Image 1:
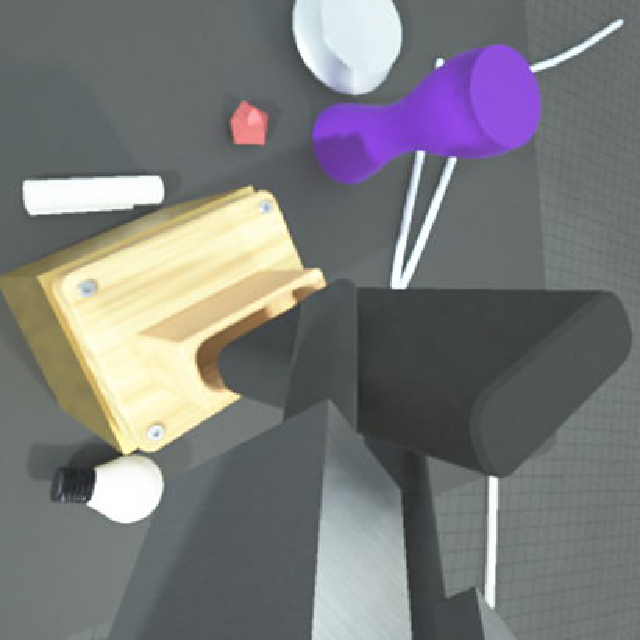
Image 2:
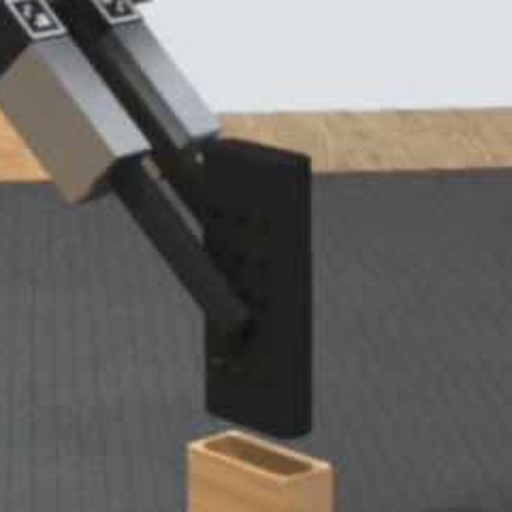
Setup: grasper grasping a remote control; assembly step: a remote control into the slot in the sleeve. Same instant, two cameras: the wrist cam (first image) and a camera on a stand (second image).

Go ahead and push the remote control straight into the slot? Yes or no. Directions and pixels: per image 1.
Yes. It's lined up and straight, so slide it straight in.
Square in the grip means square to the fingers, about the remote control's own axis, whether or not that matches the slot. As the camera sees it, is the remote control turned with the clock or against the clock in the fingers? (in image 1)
with
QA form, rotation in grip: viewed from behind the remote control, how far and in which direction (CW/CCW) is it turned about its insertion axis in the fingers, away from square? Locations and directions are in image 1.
15.2° CW
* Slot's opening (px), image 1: [267, 334]
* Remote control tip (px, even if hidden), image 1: [286, 337]
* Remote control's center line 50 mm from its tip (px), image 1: [415, 356]
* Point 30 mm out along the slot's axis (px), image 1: [328, 343]
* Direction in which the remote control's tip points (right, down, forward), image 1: [-0.59, 0.05, 0.81]
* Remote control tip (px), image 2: [258, 422]
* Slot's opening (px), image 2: [258, 454]
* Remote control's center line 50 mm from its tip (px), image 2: [256, 262]
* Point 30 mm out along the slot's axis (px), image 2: [257, 360]
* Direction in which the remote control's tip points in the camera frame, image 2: [-0.03, 0.97, 0.23]
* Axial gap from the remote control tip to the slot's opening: 10.4 mm
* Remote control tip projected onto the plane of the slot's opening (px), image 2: [258, 454]
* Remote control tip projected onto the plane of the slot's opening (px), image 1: [267, 335]
